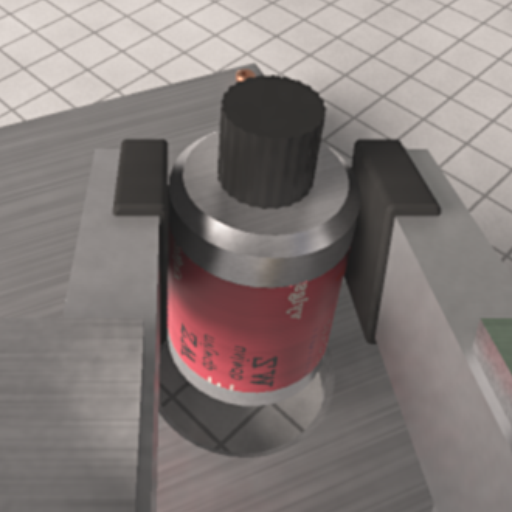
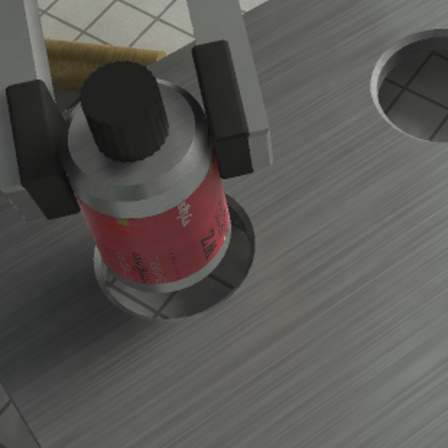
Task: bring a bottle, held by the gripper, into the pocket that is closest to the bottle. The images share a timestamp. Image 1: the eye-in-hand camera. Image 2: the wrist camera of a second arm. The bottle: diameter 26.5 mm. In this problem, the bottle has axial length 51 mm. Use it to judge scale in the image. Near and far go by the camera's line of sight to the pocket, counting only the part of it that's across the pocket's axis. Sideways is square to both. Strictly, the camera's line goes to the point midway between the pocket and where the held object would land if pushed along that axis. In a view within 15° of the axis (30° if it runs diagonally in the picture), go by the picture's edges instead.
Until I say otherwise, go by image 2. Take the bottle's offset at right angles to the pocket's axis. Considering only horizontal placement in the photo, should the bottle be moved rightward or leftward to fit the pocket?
It should be moved rightward.
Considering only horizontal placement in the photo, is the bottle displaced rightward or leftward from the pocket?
It's displaced leftward.
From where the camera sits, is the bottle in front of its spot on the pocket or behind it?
in front
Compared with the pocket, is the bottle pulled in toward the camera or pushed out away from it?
Pulled in
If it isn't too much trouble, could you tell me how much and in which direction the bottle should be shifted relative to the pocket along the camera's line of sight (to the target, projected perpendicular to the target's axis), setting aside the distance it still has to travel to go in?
0.8 mm away from the camera
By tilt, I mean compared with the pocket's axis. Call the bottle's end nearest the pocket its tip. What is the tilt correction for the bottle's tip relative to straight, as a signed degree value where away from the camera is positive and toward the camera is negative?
-3°
